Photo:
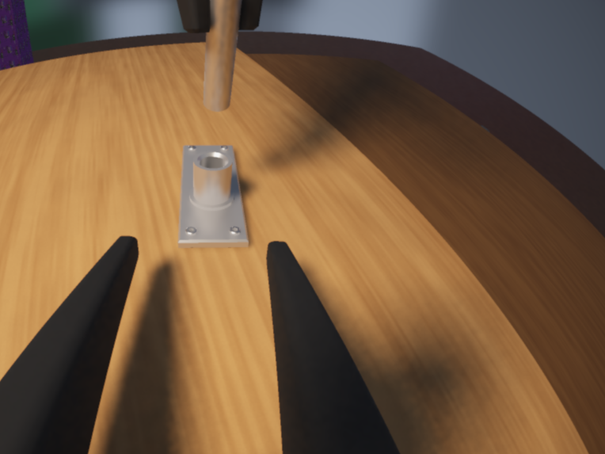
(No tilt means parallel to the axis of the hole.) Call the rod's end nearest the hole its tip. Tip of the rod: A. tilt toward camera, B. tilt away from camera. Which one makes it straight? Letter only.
A
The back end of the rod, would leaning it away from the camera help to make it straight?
Yes
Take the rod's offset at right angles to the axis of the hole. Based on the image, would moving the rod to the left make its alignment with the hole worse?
No
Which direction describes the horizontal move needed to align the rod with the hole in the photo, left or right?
Left
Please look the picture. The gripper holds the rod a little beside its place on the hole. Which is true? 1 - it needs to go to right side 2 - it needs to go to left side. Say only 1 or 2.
2
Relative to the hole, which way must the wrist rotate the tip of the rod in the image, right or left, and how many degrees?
Right, 2 degrees
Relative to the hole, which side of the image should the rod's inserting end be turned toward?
Right
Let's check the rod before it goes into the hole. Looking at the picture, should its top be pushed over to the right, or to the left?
Left
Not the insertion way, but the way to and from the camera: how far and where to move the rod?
3.3 mm closer to the camera
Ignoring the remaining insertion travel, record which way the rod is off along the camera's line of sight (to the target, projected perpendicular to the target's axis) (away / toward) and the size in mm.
Away, 3.3 mm
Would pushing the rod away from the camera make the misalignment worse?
Yes
